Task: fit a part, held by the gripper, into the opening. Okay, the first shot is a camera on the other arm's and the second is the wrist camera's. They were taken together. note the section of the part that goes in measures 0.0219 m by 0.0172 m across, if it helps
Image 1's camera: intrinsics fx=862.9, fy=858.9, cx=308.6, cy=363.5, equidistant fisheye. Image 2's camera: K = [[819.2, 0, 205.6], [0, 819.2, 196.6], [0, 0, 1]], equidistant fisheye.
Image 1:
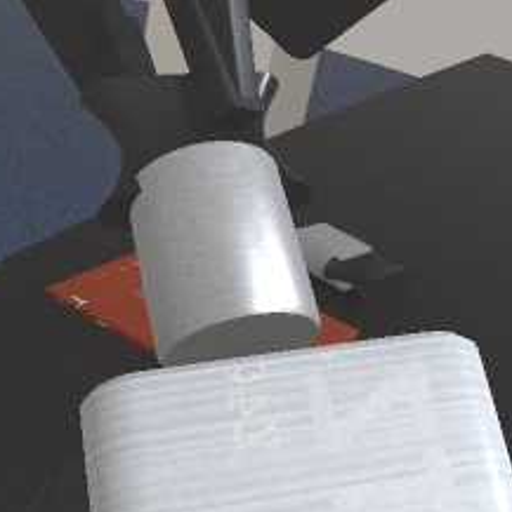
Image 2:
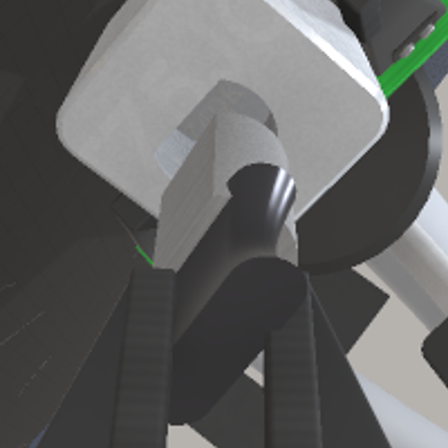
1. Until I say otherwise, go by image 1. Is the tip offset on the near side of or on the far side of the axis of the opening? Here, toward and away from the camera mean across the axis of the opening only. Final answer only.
near side
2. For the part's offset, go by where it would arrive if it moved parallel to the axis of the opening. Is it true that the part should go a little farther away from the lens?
Yes
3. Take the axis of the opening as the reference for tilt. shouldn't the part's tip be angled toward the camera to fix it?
yes
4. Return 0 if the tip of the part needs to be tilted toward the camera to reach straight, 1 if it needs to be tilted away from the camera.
0
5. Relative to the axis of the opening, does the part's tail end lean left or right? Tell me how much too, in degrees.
left, 3°
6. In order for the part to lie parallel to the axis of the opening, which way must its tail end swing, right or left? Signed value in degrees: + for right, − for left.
+3
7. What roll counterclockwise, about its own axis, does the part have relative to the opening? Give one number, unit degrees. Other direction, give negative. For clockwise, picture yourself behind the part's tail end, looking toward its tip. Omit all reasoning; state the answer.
+10
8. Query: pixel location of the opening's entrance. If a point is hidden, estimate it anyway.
(251, 425)
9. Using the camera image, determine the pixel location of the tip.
(241, 348)
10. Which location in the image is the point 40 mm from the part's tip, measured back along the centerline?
(184, 109)
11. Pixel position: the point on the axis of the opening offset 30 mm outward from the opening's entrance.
(217, 230)
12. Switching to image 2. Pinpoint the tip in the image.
(221, 168)
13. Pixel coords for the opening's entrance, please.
(214, 139)
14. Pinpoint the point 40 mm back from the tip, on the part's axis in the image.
(217, 332)
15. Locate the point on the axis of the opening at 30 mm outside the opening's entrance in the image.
(208, 222)
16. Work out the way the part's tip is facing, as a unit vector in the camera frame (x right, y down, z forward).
[0.03, -0.54, 0.84]
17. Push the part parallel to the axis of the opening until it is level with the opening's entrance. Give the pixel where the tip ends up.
(222, 143)
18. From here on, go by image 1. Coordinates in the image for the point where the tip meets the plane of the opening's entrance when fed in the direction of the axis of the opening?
(254, 420)
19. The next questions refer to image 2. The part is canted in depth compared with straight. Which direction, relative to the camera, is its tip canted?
Toward the camera
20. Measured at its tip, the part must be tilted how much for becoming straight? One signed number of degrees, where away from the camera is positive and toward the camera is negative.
+5°
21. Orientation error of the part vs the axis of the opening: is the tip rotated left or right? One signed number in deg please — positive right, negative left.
-1
